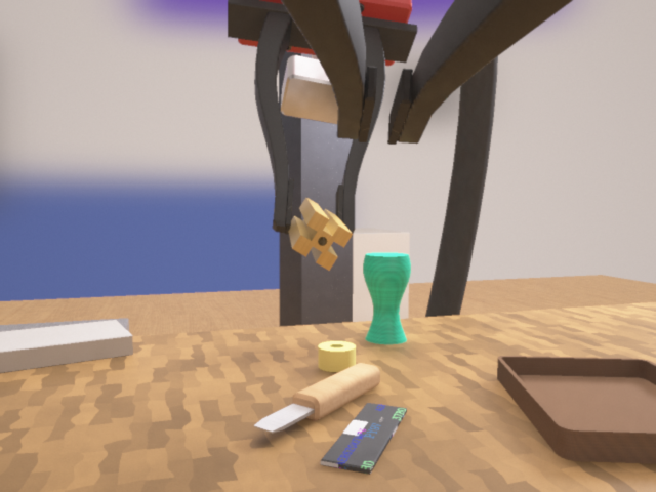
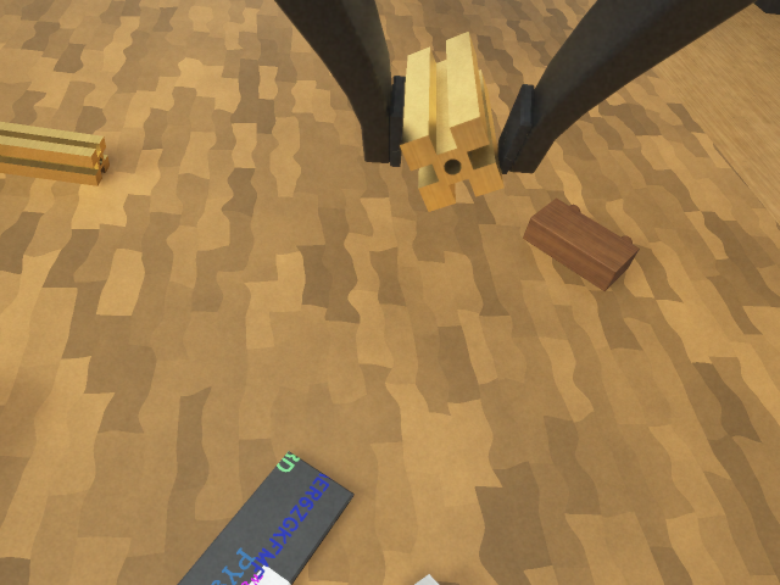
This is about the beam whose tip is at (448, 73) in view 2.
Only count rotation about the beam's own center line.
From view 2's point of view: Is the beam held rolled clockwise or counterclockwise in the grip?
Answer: Counterclockwise
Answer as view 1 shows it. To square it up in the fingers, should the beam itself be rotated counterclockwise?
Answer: Yes
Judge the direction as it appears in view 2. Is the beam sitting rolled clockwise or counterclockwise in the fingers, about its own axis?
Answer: Counterclockwise
